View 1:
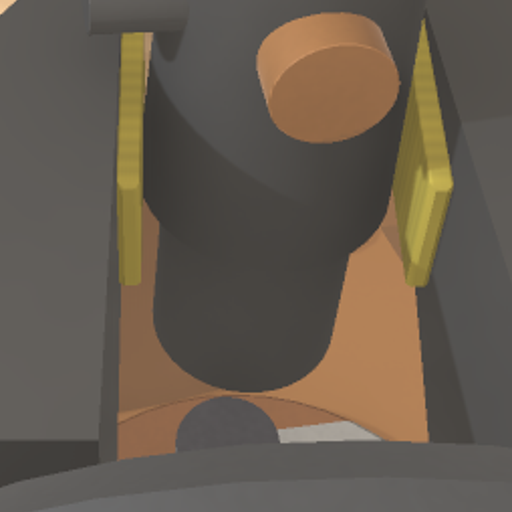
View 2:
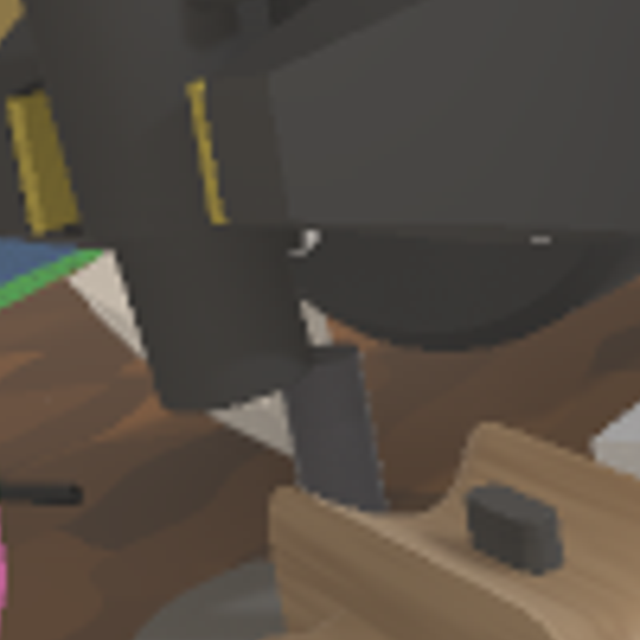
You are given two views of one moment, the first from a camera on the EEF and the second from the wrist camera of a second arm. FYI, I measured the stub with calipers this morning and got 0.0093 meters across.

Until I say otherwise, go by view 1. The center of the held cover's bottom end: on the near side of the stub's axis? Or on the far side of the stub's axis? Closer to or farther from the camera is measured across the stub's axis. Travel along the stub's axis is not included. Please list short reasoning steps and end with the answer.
View 1: lower end at (242, 318), stub at (227, 443)
View 2: lower end at (238, 382), stub at (317, 355)
Let g be the gap along the axis, d the offset away from view 1's camera, and s the offset to the right in view 1
s ≈ 0.4 mm
In view 1 it looks 11.4 mm out along the axis: 0.49 g + 0.87 d = 11.4
In view 2 it looks -1.3 mm out along the axis: 0.97 g - 0.18 d + 0.16 s = -1.3
Solving: g = 0.9 mm, d = 12.6 mm
So: Far side
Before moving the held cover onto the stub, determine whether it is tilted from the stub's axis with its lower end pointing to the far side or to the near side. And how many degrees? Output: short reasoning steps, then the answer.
Lower end at (242, 318)
30 mm back along its center line: (277, 81)
If it were straight, that would be at (260, 101)
The difference has a component of 21.8 px to the far side
At about 9.08 px/mm, that's 21.8 / 9.08 = 2.4 mm
Its top leans asin(2.4 / 30) = 5° that way, so its lower end points to the near side
So: 5° to the near side
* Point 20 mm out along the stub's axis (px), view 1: (238, 313)
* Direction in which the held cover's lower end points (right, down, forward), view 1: [-0.06, 0.77, 0.63]
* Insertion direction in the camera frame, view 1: [-0.01, 0.72, 0.69]
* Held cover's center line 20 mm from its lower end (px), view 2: (185, 201)
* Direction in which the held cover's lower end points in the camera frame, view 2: [0.25, 0.90, 0.35]
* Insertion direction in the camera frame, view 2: [0.17, 0.93, 0.32]
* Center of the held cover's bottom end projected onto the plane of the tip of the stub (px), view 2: (239, 390)
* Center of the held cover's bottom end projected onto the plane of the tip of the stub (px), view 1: (242, 323)
